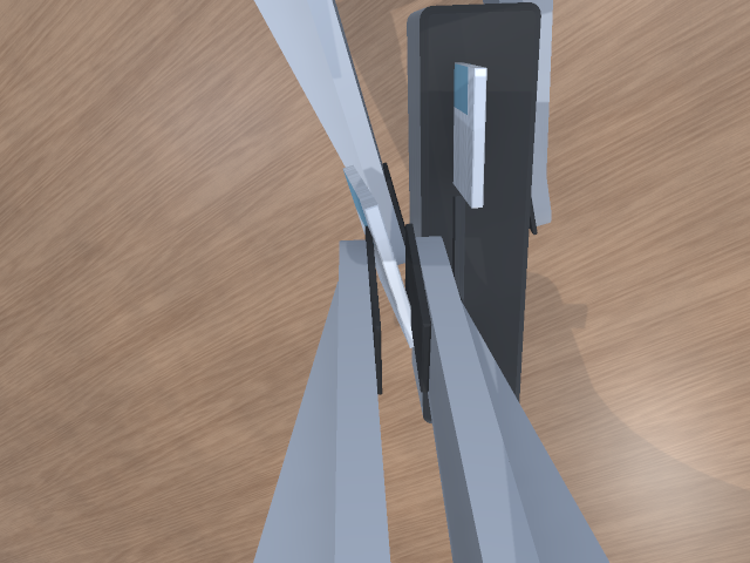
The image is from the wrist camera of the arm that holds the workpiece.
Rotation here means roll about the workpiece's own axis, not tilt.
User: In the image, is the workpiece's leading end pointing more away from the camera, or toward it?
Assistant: Away
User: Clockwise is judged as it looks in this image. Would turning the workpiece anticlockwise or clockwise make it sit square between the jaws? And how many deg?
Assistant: Clockwise, 15°
